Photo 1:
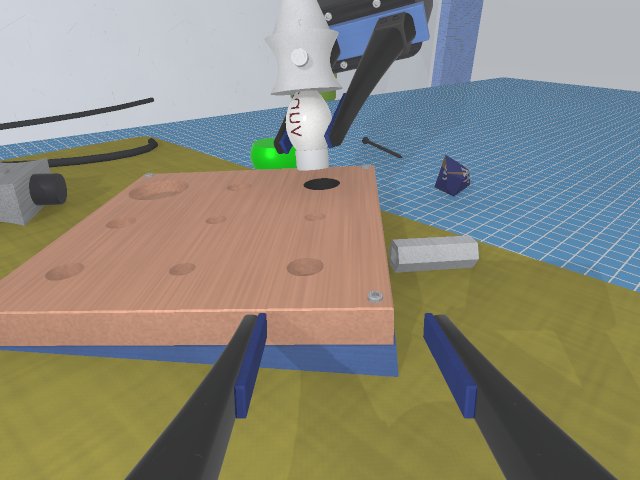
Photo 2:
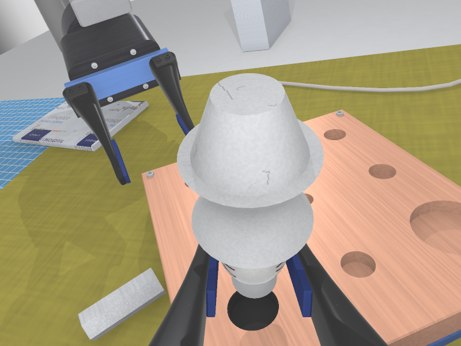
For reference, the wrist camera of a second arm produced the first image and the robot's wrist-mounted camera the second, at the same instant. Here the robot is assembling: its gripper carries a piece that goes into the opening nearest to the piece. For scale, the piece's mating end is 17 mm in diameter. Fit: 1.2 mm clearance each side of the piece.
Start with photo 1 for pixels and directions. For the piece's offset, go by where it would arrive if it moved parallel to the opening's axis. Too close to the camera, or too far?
Too close.
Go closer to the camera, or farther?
Farther.
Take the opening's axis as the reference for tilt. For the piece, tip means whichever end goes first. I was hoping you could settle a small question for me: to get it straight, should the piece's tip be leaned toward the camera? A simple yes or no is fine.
No
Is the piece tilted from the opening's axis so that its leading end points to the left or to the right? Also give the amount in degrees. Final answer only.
Right, 1°
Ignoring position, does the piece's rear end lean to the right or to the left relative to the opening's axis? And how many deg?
Left, 1°
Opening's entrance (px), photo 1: (321, 183)
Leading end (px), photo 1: (313, 168)
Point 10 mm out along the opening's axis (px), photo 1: (320, 166)
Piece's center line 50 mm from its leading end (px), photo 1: (304, 68)
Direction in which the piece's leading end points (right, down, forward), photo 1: [0.08, 0.97, 0.25]
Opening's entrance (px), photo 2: (252, 306)
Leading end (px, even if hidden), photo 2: (254, 278)
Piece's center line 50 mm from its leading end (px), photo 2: (250, 189)
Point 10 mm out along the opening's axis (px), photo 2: (249, 290)
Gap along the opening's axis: 10 mm
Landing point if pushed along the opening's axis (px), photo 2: (257, 294)
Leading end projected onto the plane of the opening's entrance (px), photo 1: (314, 186)
